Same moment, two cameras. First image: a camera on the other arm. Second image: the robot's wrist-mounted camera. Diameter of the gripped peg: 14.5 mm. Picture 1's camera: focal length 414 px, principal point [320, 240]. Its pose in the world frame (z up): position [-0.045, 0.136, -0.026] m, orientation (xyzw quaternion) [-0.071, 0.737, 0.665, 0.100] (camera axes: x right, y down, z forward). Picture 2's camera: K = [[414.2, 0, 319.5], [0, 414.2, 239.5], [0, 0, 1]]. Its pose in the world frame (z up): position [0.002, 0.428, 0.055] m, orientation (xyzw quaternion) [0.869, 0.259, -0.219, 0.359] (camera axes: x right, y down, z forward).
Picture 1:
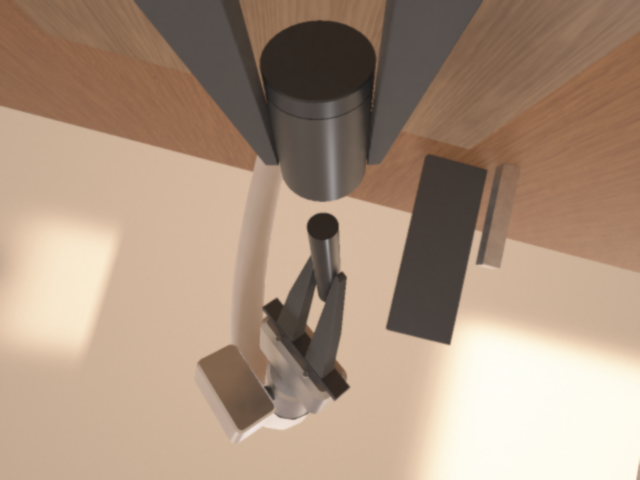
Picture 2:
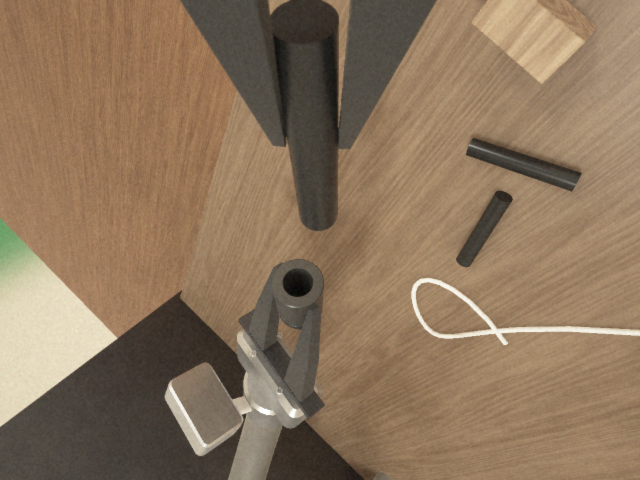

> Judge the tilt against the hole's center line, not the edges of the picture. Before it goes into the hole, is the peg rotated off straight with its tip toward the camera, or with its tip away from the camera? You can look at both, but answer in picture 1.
It's rotated with its tip away from the camera.
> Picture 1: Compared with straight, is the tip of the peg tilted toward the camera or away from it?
The tip is tilted 3° away from the camera.
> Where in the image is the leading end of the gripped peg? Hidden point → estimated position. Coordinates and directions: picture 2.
[318, 214]
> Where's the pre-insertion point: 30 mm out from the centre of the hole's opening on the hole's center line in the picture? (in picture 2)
[295, 256]
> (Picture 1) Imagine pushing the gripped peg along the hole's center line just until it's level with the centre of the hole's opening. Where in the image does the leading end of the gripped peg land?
[316, 139]
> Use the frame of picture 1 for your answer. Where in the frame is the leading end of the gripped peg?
[322, 226]
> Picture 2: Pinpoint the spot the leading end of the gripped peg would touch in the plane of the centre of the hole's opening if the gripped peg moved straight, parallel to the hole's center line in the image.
[317, 273]
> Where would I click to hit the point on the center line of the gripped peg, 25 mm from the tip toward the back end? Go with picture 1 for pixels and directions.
[325, 251]
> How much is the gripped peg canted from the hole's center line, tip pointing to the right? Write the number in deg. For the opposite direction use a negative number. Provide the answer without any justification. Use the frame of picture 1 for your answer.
-1
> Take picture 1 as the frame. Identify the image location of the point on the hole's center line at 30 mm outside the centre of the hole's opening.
[326, 215]
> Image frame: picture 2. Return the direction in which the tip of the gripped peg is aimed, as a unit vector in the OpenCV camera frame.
[0.04, 0.45, 0.89]
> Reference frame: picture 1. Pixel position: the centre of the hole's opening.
[323, 166]
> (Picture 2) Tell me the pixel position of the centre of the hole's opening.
[297, 282]
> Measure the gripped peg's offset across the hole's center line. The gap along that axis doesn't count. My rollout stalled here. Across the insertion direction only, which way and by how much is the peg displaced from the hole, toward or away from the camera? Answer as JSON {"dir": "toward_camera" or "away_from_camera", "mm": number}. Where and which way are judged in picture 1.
{"dir": "away_from_camera", "mm": 10.7}
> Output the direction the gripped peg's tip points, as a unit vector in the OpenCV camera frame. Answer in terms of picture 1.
[-0.06, -0.48, -0.87]
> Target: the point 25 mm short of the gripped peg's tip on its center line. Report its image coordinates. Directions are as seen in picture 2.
[315, 174]
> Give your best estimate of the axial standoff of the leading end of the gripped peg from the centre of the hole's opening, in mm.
58.2 mm
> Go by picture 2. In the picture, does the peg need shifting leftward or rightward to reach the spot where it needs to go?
It needs shifting leftward.
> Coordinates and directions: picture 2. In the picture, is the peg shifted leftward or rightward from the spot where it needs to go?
It's shifted rightward.
